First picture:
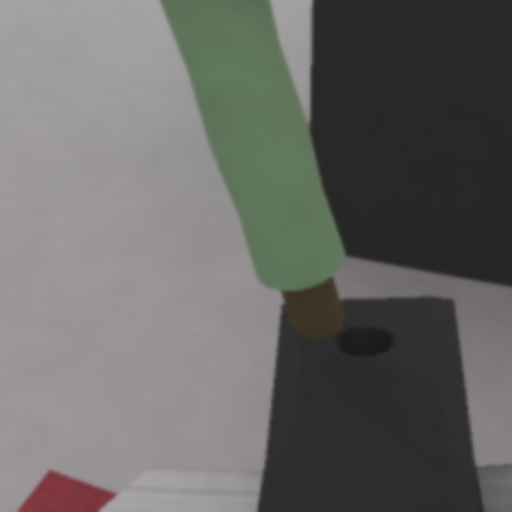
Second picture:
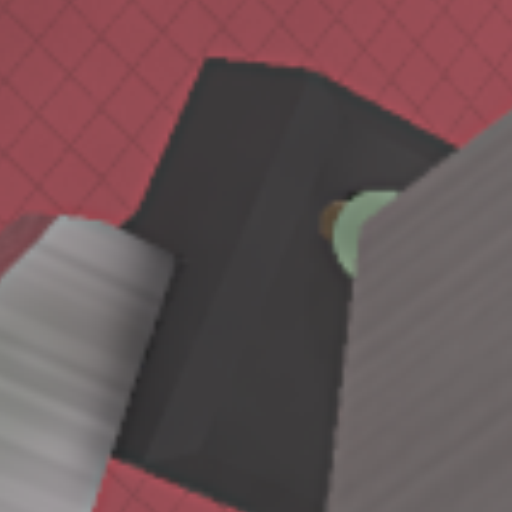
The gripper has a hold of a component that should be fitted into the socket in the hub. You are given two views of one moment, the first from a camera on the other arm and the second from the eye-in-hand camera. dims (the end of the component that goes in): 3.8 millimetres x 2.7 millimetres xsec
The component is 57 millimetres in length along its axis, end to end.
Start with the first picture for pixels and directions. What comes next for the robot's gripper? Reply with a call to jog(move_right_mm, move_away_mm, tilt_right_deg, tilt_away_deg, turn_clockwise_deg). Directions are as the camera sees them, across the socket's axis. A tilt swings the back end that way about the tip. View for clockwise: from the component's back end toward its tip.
jog(3.2, 1.3, 11, 5, 0)
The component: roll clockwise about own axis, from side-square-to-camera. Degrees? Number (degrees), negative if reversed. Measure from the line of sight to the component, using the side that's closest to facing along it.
13.8
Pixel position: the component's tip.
(321, 329)
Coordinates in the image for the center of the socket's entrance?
(365, 340)
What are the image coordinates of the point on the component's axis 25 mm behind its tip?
(226, 34)
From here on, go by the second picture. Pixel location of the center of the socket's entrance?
(367, 218)
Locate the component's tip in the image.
(342, 223)
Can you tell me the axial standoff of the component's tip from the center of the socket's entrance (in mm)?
2 mm
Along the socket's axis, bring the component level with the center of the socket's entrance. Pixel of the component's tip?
(322, 219)
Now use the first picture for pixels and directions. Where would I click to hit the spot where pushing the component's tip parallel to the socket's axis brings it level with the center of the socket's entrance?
(322, 353)
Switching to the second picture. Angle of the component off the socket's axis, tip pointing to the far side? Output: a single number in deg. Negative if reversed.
11.4
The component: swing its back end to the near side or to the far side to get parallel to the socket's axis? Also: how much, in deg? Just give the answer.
far side, 11.4 deg
